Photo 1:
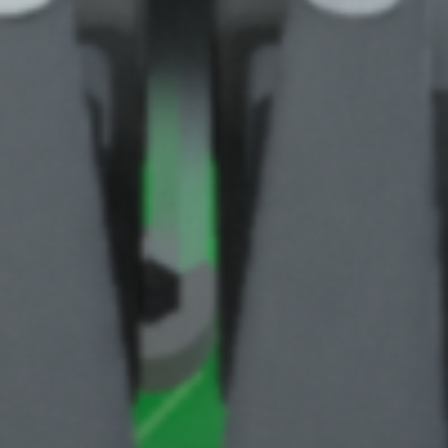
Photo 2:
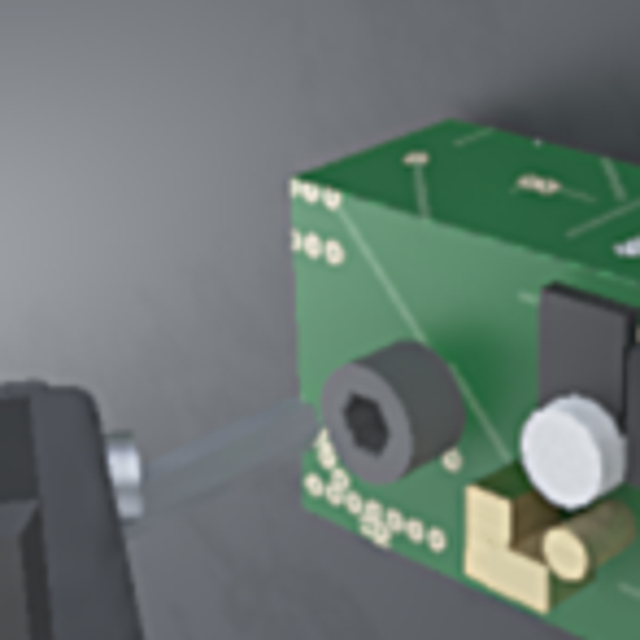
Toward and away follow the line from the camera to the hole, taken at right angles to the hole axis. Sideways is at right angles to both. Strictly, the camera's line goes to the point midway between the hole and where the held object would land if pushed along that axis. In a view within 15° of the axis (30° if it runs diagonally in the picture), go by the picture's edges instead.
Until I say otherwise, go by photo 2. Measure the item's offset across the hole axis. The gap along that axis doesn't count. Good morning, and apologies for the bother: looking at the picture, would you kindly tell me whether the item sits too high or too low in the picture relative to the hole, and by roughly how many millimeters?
Too high, by 2.4 mm

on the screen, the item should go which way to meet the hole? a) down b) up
a
